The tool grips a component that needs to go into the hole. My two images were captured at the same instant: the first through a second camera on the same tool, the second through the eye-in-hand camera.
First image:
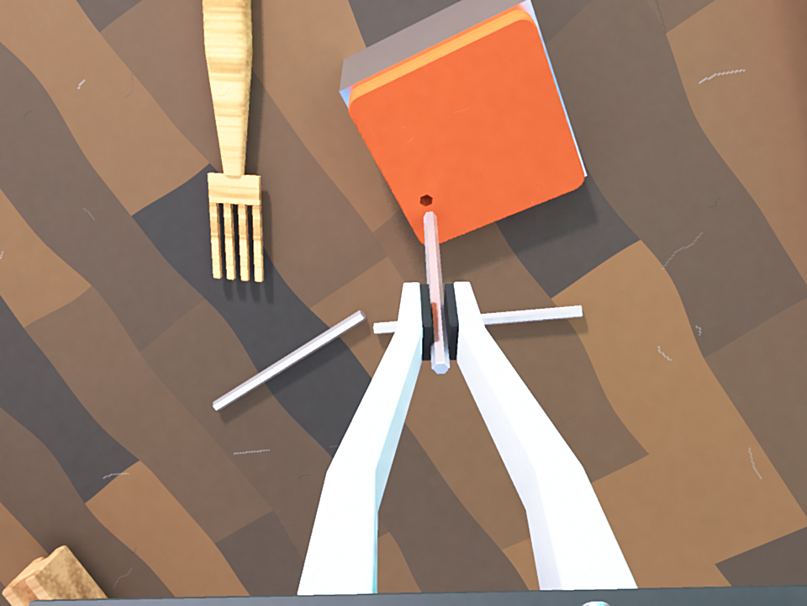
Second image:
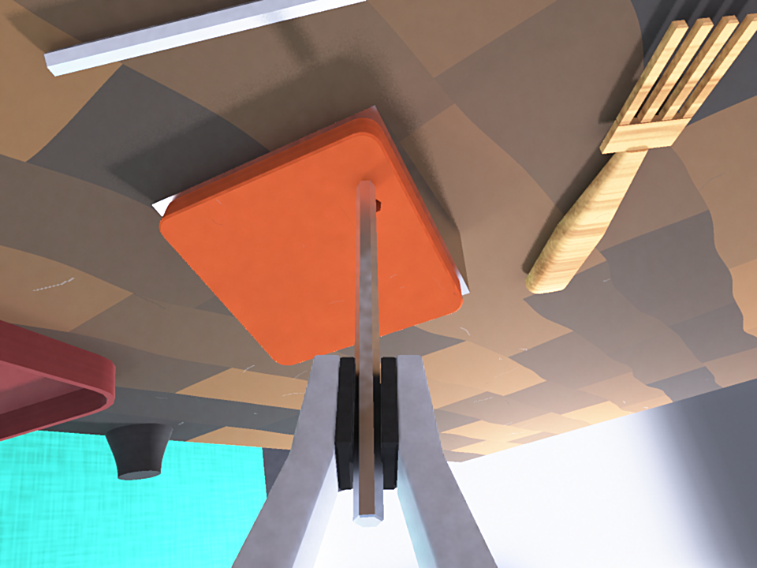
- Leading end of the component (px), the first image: (430, 216)
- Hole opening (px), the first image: (426, 200)
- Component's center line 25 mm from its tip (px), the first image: (432, 257)
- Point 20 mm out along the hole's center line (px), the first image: (429, 235)
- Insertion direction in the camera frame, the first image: [-0.02, -0.64, 0.77]
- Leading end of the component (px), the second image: (365, 186)
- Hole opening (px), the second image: (372, 205)
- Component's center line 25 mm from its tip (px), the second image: (366, 266)
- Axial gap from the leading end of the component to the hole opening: 0.7 mm
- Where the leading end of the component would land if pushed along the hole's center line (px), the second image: (365, 184)
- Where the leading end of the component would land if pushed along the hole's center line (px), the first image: (429, 215)
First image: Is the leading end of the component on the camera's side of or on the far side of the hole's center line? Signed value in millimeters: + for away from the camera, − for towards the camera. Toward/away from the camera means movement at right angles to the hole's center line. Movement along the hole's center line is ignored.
5.6
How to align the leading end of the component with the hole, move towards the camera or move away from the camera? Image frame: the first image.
Towards
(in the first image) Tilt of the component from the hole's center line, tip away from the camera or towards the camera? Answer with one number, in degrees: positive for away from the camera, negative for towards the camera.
3.8
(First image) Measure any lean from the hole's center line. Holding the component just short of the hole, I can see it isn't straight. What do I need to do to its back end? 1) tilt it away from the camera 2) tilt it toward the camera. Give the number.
1
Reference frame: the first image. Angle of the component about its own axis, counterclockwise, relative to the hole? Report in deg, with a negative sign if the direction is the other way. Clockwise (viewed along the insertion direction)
-19.6
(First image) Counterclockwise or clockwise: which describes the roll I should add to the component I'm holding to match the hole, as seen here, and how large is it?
Counterclockwise, 19.6°.
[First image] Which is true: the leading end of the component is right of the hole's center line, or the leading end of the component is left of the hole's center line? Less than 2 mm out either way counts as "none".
none
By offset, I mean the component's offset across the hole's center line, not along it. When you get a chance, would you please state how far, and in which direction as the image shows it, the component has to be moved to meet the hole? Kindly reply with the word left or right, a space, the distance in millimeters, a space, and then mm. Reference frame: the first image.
left 0.7 mm
